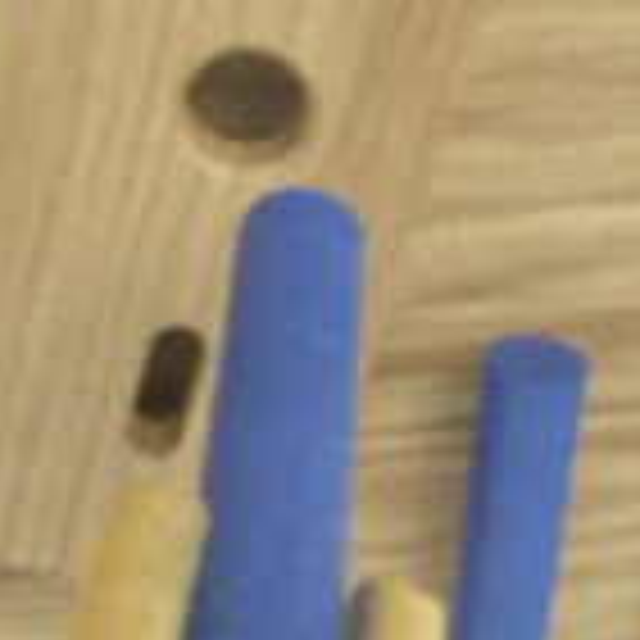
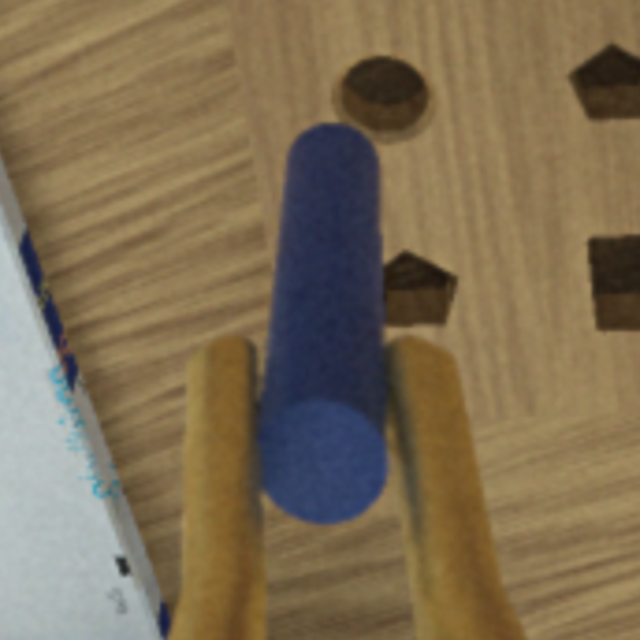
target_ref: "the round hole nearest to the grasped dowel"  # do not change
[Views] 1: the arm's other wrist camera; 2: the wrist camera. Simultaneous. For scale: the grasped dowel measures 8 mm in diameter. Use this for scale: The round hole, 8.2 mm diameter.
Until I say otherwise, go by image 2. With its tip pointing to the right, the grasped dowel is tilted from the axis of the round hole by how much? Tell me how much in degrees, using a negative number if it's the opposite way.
-2
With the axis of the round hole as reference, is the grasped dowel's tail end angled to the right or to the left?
right
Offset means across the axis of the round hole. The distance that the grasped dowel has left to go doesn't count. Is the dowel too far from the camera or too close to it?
Too close to the camera, by 1.5 mm.
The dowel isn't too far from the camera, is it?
No, it isn't.
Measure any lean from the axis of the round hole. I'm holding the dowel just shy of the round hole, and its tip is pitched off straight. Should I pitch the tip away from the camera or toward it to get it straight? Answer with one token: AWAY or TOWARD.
TOWARD
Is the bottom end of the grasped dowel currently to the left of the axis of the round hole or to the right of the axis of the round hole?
left
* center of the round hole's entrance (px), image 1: (245, 114)
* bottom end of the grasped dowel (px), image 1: (301, 242)
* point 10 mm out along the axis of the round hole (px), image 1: (249, 177)
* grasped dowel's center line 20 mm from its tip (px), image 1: (279, 454)
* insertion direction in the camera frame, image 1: [-0.15, -0.52, 0.84]
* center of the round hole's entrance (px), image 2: (384, 99)
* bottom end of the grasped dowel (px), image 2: (333, 167)
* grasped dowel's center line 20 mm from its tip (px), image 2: (327, 297)
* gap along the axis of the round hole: 12.7 mm
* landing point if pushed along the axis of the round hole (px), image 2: (340, 81)
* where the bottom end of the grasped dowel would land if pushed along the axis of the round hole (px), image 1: (292, 159)
